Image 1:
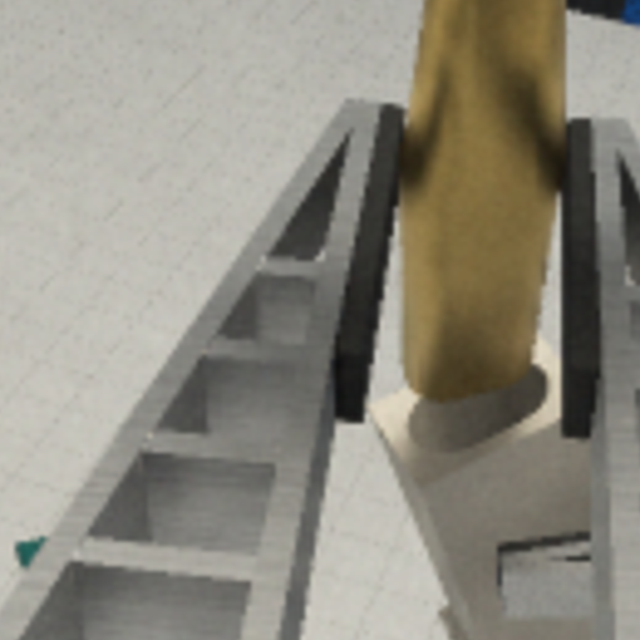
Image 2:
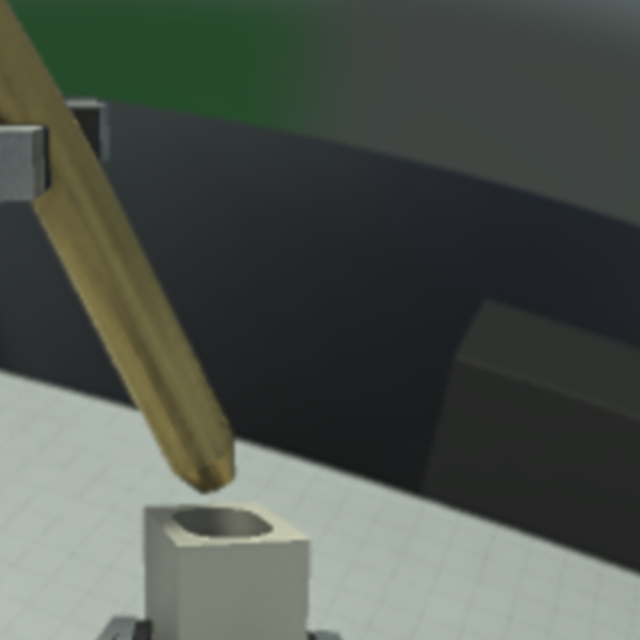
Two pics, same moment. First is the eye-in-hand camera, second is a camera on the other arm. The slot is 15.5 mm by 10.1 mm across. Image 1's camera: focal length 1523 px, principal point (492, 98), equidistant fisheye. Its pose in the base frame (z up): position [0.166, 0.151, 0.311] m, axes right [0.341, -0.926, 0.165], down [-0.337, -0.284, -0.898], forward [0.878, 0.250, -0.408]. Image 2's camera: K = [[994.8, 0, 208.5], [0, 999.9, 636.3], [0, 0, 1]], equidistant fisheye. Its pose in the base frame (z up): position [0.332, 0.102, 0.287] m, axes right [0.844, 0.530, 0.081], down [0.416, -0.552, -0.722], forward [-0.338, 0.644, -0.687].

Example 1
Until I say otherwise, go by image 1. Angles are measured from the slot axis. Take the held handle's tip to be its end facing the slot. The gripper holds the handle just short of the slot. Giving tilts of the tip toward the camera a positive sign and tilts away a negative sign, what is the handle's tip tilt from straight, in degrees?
-26.0°
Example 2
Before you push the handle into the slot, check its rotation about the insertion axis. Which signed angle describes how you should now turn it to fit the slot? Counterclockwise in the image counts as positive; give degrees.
+9.9°
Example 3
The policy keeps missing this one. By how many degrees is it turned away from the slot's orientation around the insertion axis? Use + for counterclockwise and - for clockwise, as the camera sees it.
-9.9°
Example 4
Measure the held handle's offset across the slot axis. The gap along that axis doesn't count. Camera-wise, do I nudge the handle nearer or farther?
farther
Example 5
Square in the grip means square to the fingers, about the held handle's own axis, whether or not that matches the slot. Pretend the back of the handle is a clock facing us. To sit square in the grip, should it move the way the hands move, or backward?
It should move the way the hands move, 20.9°.
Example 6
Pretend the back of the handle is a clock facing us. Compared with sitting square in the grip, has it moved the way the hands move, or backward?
It has moved backward, 20.9°.
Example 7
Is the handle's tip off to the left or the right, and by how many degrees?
The left, 9.0°
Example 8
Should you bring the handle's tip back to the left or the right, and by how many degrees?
The right, 9.0°
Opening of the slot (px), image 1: (478, 404)
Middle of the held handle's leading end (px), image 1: (467, 376)
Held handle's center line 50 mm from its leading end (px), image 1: (487, 94)
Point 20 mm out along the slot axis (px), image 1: (428, 257)
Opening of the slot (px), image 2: (221, 521)
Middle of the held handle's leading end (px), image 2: (215, 478)
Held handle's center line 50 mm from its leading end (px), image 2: (5, 65)
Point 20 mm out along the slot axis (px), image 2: (223, 342)
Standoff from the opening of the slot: 5 mm
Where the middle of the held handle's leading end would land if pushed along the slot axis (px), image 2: (214, 521)
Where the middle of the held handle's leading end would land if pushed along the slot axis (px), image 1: (478, 409)
